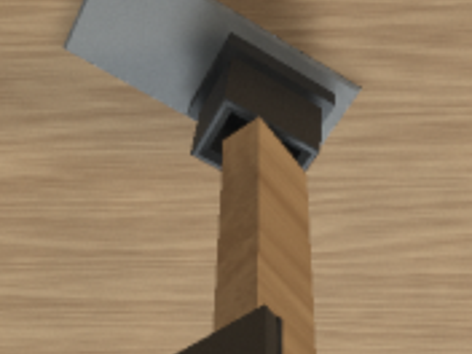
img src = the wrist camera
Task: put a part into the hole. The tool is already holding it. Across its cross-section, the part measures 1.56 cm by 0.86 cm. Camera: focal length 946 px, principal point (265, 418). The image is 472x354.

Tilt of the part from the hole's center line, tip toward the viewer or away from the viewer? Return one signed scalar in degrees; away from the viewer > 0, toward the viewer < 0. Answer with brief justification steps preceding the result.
Tip at (265, 156)
30 mm back along its center line: (265, 253)
If it were straight, that would be at (255, 248)
The difference has a component of 4.1 px away from the viewer
At about 4.76 px/mm, that's 4.1 / 4.76 = 0.9 mm
Its back end leans asin(0.9 / 30) = 2° that way, so its tip points toward the viewer
=> -2
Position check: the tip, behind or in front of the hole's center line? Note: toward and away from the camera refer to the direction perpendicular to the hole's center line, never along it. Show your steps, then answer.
Tip at (265, 156), hole at (254, 153)
Gap along the axis ≈ 6.9 mm
Pushed straight in, it lands at (267, 138)
Its miss has a component of 17.1 px toward the viewer
Scale that way ≈ 4.49 px/mm
Offset = 17.1 / 4.49 = 3.8 mm
=> In front
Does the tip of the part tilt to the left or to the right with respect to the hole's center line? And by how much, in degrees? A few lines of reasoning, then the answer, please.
Tip at (265, 156)
30 mm back along its center line: (265, 253)
If it were straight, that would be at (255, 248)
The difference has a component of 10.9 px to the right
At about 5.8 px/mm, that's 10.9 / 5.8 = 1.9 mm
Its back end leans asin(1.9 / 30) = 4° that way, so its tip points to the left
=> 4 deg left
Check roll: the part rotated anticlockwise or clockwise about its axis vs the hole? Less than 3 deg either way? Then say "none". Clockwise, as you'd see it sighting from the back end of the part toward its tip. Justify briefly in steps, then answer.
Across its tip, its midline runs from (250, 166) to (281, 146)
Matched to the hole, that would run from (256, 170) to (275, 141)
So it's rolled about 23° clockwise
=> Clockwise
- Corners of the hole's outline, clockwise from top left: (230, 115), (301, 155), (278, 189), (207, 151)
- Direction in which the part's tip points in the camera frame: [0.00, -0.74, 0.67]
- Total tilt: 4 deg
